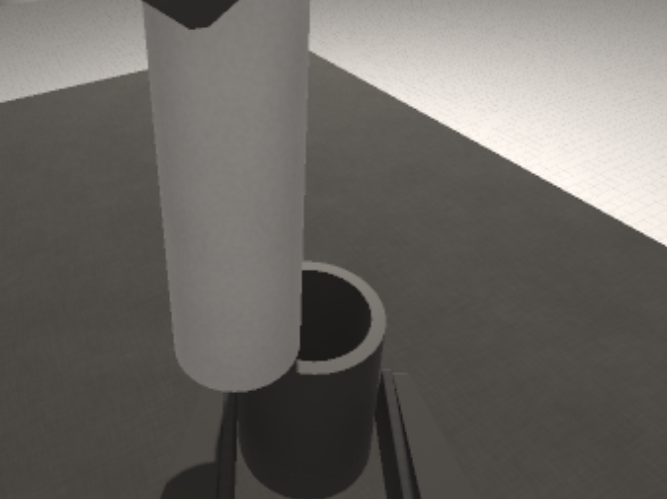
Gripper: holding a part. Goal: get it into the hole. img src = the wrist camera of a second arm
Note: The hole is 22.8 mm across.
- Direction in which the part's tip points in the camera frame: [0.00, 0.90, 0.43]
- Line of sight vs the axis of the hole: 45 degrees
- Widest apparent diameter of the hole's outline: 123 px
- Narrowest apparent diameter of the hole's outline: 91 px
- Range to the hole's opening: 11.5 cm
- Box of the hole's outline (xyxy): [248, 270, 371, 360]
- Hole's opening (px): (309, 311)
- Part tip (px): (237, 339)
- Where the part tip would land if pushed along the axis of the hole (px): (237, 348)
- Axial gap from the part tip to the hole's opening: 2.2 mm

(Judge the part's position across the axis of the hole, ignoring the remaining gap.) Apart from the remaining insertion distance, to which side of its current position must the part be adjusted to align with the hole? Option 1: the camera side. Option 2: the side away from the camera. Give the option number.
2
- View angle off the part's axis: 44 degrees

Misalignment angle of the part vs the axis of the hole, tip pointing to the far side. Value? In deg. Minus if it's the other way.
-1
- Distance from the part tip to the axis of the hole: 15.5 mm
